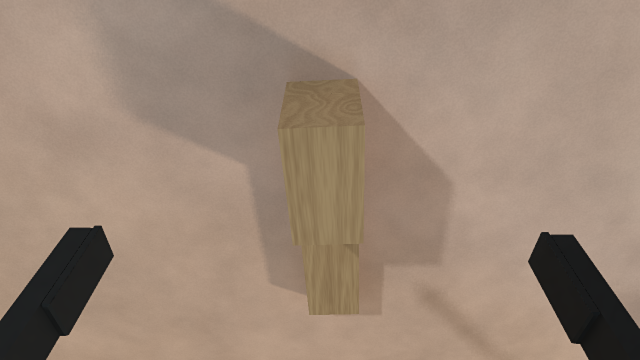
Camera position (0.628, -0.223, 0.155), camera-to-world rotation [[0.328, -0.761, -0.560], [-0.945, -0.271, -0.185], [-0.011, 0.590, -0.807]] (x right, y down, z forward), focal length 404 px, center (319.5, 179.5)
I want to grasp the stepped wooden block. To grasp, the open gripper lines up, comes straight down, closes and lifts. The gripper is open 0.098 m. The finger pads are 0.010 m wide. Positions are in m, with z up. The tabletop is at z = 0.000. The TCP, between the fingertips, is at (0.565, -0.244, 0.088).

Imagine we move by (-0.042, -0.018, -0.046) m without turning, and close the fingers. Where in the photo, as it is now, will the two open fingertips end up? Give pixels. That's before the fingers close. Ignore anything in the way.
(204, 242) and (456, 245)

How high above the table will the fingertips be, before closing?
0.043 m

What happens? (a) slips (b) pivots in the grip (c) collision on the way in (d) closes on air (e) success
d

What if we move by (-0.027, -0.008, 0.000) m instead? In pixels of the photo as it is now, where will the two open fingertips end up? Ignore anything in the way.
(136, 315) and (496, 321)

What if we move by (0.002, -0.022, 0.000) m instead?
(204, 258) and (616, 264)

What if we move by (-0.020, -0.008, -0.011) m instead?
(153, 266) and (497, 271)
